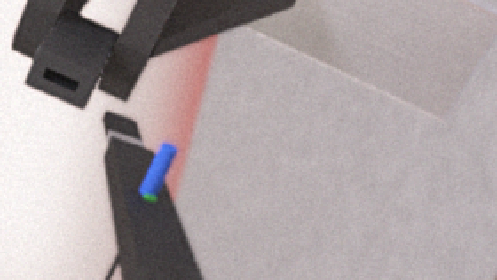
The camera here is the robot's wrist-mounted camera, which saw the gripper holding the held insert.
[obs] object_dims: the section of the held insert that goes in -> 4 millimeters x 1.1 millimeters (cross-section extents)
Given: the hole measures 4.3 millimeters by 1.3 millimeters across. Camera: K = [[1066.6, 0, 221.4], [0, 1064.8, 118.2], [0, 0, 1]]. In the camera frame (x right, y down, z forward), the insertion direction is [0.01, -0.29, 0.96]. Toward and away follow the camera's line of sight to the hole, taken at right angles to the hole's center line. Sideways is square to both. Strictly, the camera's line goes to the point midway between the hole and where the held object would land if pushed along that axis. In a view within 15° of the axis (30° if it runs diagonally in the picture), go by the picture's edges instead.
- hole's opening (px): x=61, y=80
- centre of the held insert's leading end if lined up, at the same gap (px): x=54, y=92
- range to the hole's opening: 12.8 cm
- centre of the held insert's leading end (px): x=118, y=117
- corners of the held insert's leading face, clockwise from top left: x=107, y=109, x=132, y=118, x=129, y=124, x=104, y=115
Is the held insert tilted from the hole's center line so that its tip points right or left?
left
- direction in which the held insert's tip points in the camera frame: [-0.19, -0.39, 0.90]
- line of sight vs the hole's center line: 17 deg
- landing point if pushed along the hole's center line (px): x=123, y=104
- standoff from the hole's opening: 5.2 mm
